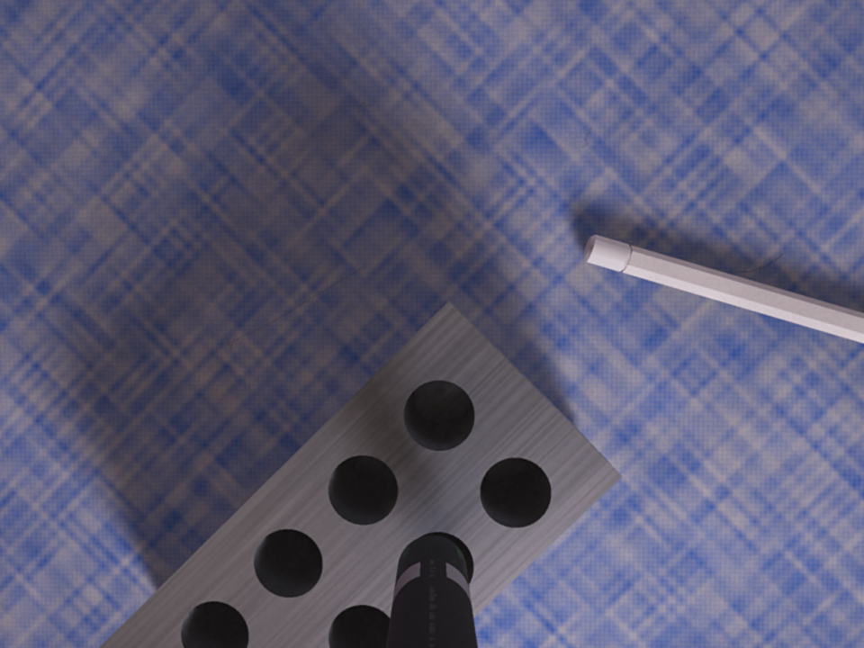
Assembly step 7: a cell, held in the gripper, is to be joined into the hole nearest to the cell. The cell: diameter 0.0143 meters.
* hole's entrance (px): [438, 566]
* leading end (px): [432, 568]
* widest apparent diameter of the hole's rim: 71 px
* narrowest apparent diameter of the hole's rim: 69 px
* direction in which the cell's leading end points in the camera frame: [0.00, 0.00, 1.00]
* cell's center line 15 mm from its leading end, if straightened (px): [428, 604]
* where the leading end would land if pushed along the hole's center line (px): [433, 550]

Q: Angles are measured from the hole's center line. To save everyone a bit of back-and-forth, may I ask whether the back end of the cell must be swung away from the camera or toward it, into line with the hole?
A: Away

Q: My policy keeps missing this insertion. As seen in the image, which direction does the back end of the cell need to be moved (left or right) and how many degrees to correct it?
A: Left, 2 degrees

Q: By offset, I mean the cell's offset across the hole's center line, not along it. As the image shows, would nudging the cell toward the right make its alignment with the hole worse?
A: No

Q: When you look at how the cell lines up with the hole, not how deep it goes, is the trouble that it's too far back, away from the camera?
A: No

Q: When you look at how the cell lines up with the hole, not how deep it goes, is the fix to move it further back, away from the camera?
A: Yes
